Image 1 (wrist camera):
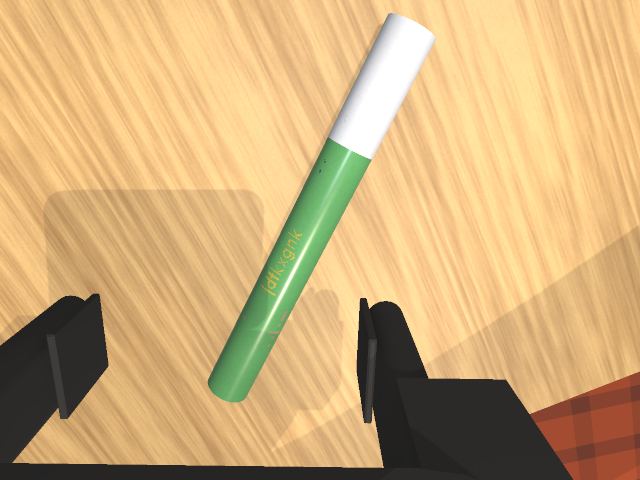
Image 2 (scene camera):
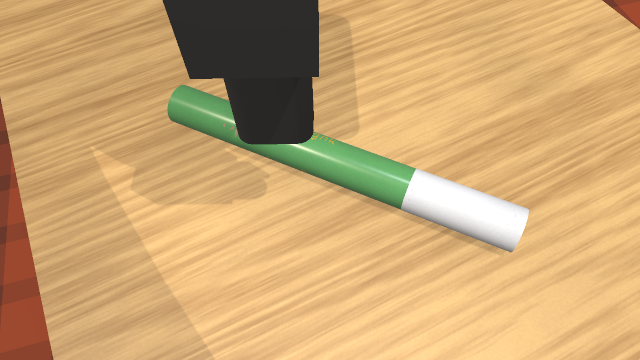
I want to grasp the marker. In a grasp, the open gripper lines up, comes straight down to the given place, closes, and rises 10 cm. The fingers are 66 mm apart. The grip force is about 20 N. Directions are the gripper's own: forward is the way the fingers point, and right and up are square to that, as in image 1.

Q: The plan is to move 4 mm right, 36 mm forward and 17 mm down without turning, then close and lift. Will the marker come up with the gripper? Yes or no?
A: No

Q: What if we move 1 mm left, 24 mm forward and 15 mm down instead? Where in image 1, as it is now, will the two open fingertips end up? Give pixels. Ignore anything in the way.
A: [142, 335] and [347, 338]

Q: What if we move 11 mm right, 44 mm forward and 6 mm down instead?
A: [192, 288] and [378, 291]

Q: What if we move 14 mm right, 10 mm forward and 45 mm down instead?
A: [179, 447] and [392, 449]

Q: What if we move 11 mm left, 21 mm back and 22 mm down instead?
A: [30, 457] and [316, 460]

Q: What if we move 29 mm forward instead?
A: [144, 287] and [350, 290]

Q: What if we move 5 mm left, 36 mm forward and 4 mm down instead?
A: [140, 289] and [334, 292]
